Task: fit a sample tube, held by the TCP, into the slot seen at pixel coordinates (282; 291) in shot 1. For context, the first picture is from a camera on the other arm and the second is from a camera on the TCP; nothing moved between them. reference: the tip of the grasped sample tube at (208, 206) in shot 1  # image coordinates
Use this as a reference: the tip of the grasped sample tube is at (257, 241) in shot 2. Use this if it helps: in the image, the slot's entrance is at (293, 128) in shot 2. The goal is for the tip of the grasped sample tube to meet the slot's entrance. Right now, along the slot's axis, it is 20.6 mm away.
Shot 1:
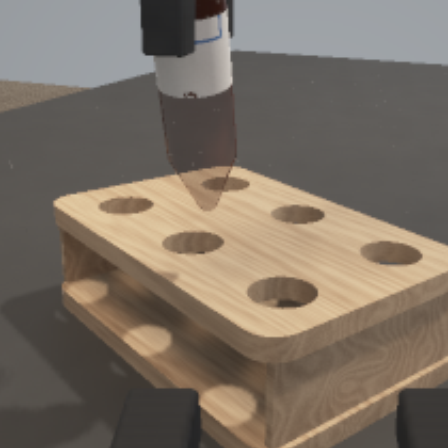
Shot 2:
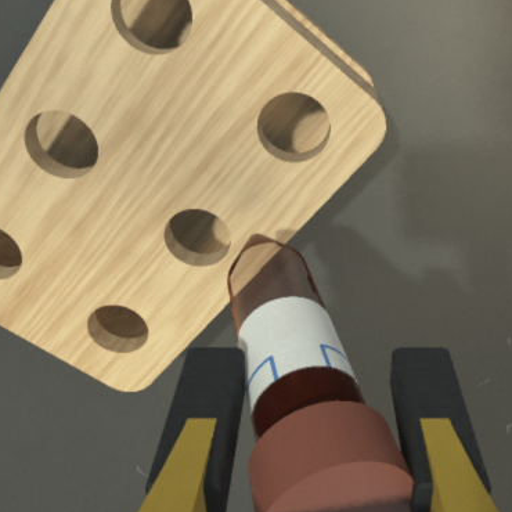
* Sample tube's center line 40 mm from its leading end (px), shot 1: (194, 77)
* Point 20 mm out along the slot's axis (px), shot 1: (284, 226)
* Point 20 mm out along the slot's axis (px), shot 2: (290, 154)
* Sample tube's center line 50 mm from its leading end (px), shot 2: (297, 376)
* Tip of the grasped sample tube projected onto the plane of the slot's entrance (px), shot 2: (264, 206)
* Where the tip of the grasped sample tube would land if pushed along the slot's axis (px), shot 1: (209, 271)
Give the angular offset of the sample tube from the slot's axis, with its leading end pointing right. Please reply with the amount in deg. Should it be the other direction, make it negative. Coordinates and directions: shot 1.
3
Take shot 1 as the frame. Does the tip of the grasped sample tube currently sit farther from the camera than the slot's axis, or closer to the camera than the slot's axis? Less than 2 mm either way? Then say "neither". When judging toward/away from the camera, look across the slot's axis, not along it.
Farther
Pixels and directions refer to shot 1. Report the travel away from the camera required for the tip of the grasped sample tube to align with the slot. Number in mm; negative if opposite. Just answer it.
-14.2
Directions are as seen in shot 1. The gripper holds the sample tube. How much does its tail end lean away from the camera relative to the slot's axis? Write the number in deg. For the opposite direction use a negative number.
-14
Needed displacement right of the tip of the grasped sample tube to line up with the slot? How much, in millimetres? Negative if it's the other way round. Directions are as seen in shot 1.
21.5
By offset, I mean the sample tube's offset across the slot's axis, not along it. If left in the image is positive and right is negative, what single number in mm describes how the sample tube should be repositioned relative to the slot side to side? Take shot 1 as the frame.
-21.5 mm
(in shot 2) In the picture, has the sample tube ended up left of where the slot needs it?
Yes
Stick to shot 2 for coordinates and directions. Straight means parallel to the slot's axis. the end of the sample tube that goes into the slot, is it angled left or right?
left
